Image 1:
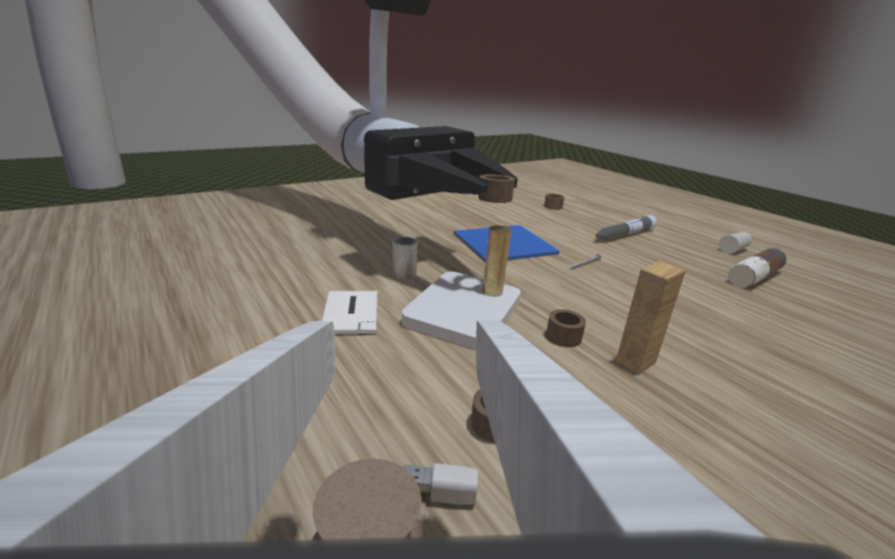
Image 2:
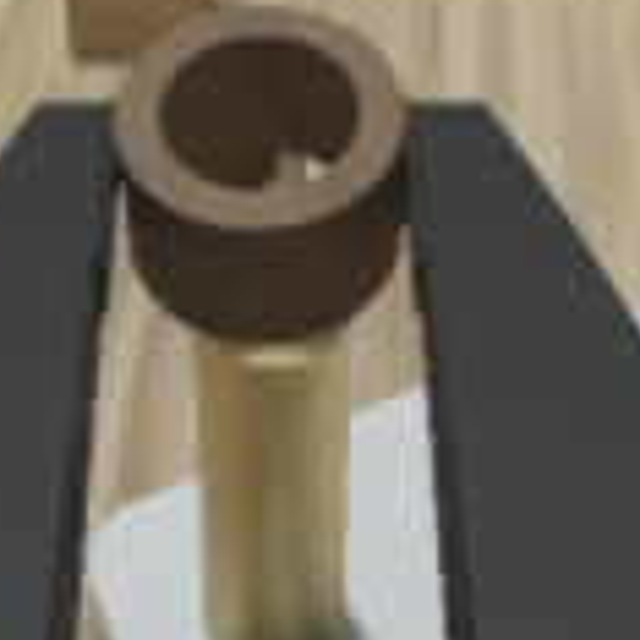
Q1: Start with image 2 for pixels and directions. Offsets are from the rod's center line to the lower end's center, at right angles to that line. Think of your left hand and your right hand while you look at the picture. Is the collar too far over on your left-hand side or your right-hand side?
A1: It's too far over on the left-hand side.
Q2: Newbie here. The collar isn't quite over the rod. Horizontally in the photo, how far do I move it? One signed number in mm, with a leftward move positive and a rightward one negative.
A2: -1 mm
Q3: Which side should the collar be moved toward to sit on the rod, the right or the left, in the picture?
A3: right
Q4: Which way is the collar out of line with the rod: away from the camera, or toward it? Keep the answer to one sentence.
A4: It is out of line toward the camera.
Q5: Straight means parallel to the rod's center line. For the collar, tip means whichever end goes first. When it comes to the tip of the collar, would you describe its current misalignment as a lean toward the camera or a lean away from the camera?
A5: Away
